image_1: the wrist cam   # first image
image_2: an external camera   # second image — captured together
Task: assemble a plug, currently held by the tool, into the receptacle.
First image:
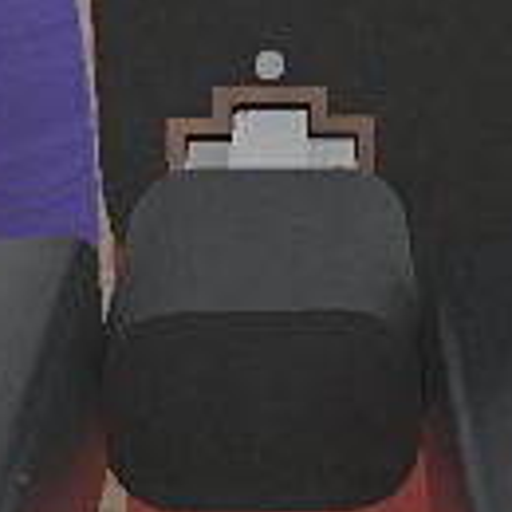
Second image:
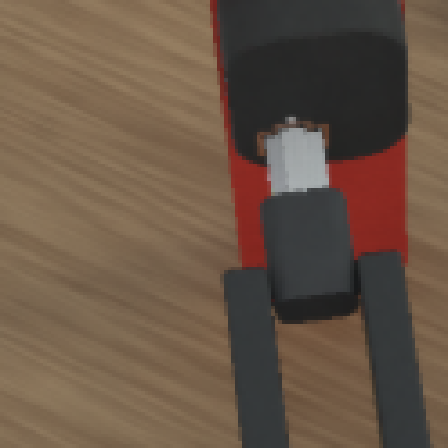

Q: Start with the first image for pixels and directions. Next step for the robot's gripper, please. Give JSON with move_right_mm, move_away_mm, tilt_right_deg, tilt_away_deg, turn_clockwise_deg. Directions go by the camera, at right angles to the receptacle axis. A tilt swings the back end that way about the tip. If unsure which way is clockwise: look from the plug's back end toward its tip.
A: {"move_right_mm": -0.1, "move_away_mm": -0.1, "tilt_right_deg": 0, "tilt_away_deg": 0, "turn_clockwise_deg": 0}

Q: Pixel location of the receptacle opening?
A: (271, 181)

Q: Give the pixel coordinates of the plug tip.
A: (272, 184)

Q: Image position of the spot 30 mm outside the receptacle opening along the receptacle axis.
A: (262, 342)

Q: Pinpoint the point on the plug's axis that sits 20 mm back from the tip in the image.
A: (268, 283)

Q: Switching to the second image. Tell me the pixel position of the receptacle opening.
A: (293, 140)

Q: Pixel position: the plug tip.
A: (293, 141)

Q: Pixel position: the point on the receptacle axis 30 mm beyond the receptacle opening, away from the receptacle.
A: (310, 266)

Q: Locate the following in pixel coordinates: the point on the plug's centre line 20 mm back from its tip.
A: (305, 224)

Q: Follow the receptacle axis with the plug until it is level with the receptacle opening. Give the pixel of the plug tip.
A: (293, 140)

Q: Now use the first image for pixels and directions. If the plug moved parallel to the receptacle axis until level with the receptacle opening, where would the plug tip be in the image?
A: (272, 183)
